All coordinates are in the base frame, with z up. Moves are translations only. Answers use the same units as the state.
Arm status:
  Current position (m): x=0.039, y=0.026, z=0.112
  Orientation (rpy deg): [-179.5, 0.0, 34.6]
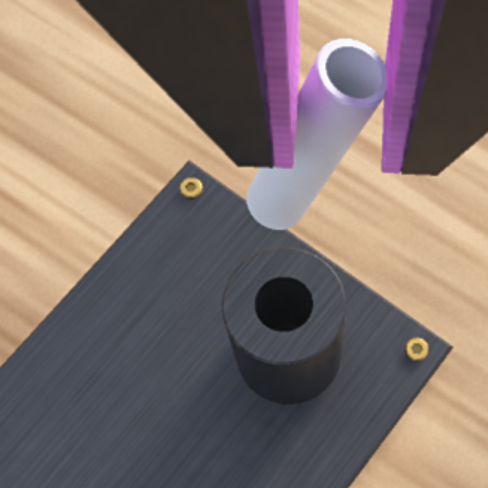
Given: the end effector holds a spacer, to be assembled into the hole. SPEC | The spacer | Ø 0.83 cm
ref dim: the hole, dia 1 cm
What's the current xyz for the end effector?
x=0.039, y=0.026, z=0.112

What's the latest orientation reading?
[-179.5, 0.0, 34.6]
